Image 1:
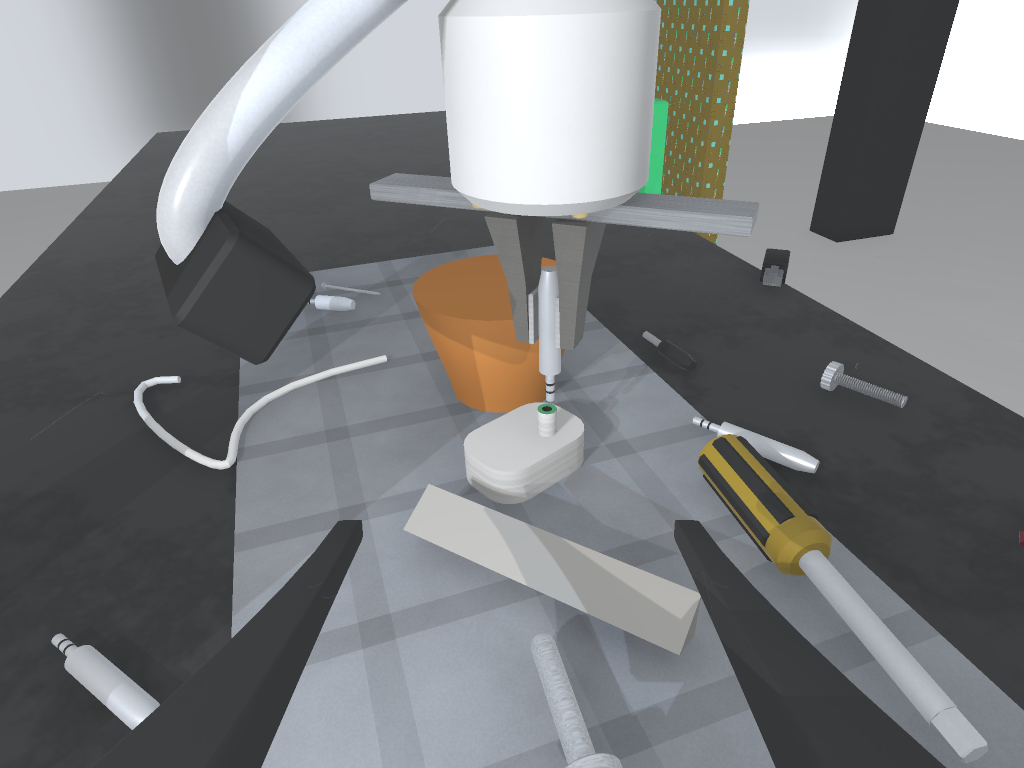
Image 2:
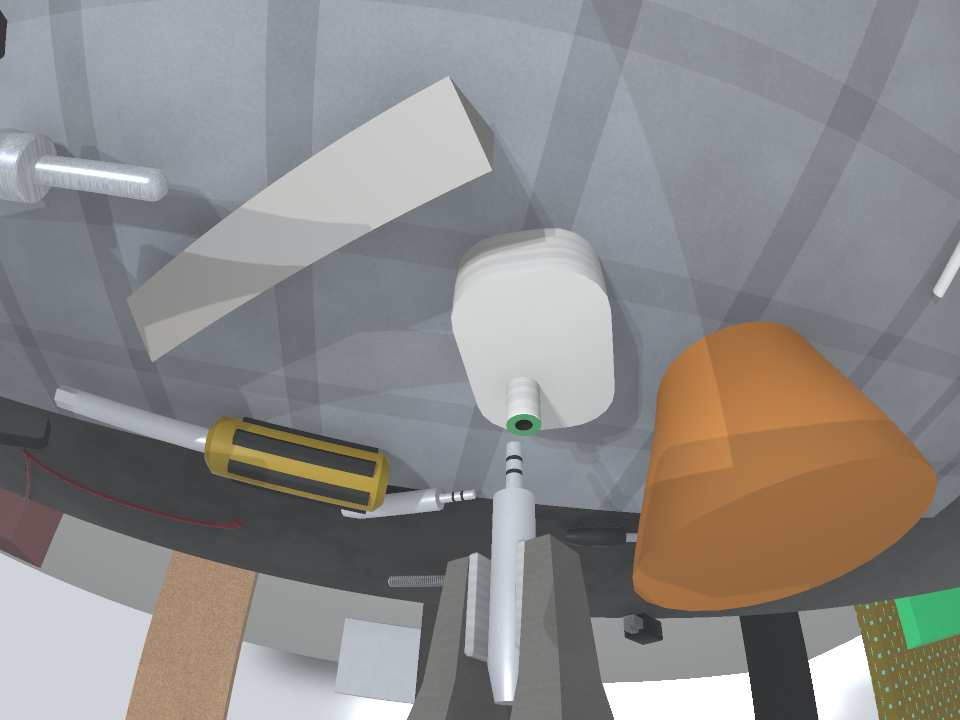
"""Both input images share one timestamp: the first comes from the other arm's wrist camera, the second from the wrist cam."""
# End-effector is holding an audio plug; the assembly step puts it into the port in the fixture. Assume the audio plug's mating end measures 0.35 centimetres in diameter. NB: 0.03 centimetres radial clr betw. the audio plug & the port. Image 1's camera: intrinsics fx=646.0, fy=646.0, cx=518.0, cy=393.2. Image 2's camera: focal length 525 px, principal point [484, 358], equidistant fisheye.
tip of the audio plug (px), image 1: [550, 400]
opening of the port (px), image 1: [547, 408]
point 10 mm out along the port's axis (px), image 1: [546, 388]
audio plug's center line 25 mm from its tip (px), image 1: [550, 345]
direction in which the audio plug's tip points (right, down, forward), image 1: [0.03, 0.85, 0.53]
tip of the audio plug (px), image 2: [514, 444]
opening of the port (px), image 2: [523, 425]
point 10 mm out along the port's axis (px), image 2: [524, 461]
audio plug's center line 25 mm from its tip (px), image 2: [513, 546]
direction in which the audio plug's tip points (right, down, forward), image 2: [0.04, -0.70, 0.71]
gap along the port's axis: 5 mm
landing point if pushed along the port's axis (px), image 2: [514, 425]
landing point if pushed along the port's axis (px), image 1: [550, 411]
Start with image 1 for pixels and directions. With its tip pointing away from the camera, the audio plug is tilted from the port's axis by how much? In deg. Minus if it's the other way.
0
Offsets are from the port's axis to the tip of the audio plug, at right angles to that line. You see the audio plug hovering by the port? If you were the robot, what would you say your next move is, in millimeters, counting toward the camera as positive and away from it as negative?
-2 mm
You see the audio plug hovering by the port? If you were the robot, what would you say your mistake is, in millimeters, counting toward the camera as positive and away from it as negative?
+2 mm
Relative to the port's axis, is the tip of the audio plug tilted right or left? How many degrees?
0°
